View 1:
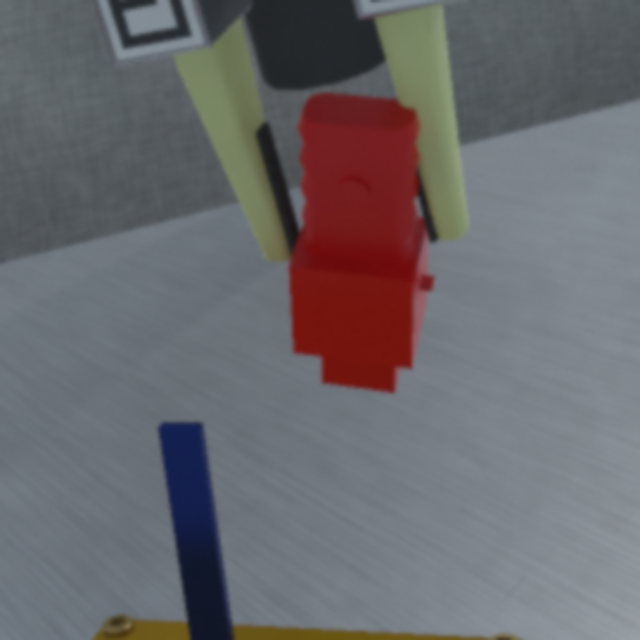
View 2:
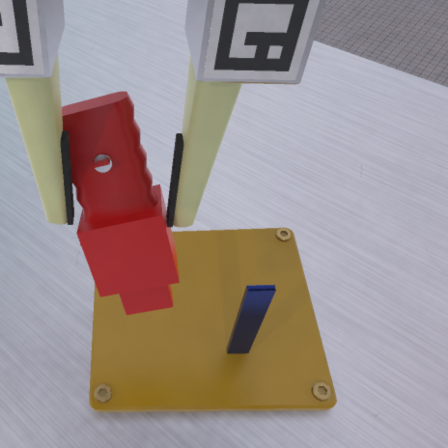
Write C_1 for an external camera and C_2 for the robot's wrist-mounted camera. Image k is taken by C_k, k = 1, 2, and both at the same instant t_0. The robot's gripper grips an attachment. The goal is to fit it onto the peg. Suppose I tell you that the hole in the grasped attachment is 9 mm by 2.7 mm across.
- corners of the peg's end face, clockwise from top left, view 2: [248, 285], [273, 285], [274, 288], [249, 288]
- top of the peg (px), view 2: [261, 287]
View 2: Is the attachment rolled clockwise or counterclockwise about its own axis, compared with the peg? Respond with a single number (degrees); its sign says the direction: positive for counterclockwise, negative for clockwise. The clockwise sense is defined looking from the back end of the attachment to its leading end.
2
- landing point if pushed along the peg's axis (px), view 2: [149, 312]
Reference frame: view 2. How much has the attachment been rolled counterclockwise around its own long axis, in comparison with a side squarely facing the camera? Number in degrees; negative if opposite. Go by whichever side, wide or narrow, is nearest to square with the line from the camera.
-10
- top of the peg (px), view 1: [180, 423]
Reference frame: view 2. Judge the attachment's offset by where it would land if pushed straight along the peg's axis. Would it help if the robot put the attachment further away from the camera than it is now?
Yes
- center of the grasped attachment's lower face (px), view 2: [149, 303]
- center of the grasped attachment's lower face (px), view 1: [361, 375]
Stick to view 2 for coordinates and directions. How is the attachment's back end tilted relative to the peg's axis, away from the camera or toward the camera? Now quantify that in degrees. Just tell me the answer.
away, 20 degrees
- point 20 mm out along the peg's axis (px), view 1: [164, 319]
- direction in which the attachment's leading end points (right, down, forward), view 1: [0.03, 0.80, 0.60]
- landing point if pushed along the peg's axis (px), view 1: [365, 406]
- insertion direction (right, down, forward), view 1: [0.12, 0.97, 0.19]
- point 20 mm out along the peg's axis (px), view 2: [275, 250]
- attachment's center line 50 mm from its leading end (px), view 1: [359, 153]
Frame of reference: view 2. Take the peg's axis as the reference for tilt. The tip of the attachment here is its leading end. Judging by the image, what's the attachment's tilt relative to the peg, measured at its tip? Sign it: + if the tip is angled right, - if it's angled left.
17°
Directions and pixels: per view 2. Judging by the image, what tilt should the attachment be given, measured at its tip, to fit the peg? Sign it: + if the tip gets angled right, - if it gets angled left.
-17°
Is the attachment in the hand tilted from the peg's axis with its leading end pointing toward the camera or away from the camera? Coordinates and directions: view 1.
away
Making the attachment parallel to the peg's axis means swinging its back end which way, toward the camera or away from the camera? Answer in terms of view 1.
away
